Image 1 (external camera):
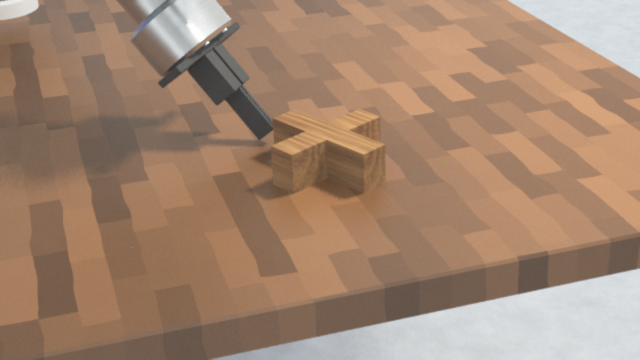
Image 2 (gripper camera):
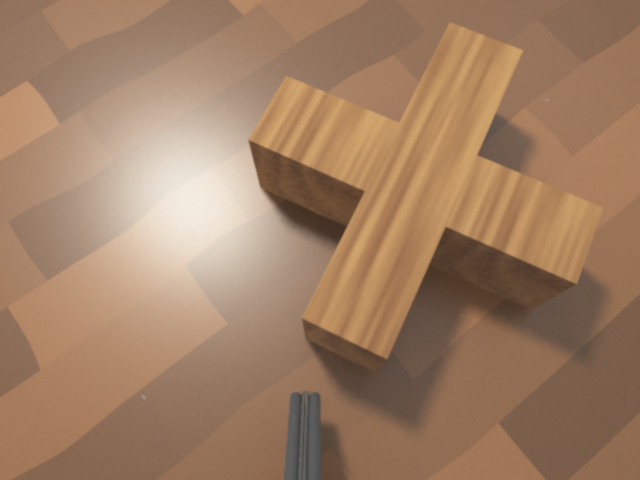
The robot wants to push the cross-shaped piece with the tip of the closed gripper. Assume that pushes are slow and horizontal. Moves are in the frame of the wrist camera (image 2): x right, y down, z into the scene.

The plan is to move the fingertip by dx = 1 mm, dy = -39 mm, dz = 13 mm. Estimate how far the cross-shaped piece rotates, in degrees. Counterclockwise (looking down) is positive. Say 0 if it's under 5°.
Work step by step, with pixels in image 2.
The push goes from (305, 419) to (309, 274).
In image 2, it goes mostly up.
The center of mass is at (412, 196). Projected to the push's height, it's at (408, 206).
The push's line passes left of the center of mass.
Pushing up, left of the center of mass, turns it clockwise.
Answer: -16

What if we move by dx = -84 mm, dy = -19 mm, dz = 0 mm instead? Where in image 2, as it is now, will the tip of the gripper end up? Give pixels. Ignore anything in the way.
(2, 352)
